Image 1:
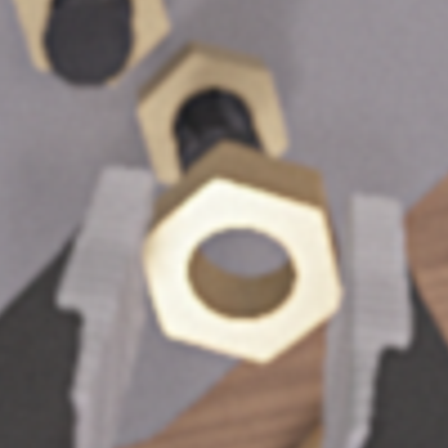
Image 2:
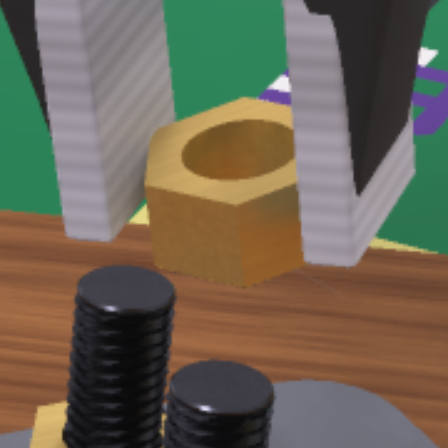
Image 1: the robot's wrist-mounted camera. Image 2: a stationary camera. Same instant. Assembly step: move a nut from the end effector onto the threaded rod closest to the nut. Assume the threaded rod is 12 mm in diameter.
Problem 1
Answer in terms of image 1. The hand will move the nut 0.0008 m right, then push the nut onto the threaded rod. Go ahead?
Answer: No. That move goes the wrong way. Swing the nut's rear end 11° right and 5° closer to the camera, pivoting on its leading end. Shift the nut 0.0008 m left. Then push it straight on.
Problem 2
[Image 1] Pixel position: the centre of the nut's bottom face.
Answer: (247, 228)
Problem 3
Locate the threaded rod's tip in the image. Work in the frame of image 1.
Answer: (225, 173)
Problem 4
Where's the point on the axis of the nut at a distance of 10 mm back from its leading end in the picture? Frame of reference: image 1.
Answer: (241, 273)
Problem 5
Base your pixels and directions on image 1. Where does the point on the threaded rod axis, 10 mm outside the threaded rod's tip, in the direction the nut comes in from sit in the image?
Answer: (232, 200)
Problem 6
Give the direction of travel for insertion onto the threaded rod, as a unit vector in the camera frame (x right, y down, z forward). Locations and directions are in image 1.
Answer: [0.00, -0.38, 0.93]
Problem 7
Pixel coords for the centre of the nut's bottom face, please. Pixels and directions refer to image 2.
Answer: (248, 233)
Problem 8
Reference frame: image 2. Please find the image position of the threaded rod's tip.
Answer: (222, 384)
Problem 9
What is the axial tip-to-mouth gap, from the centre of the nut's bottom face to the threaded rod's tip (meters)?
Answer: 0.0187
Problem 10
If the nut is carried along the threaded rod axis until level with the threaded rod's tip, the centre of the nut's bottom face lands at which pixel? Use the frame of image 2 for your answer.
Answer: (229, 386)
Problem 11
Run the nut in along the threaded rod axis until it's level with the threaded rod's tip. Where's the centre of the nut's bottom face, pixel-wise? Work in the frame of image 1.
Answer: (232, 174)
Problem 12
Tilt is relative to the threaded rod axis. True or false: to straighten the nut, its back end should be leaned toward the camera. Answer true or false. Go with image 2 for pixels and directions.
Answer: false
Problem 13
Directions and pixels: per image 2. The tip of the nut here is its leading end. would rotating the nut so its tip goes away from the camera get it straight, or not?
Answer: no
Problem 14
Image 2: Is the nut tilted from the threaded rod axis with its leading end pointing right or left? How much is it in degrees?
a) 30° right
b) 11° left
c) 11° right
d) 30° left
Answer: c
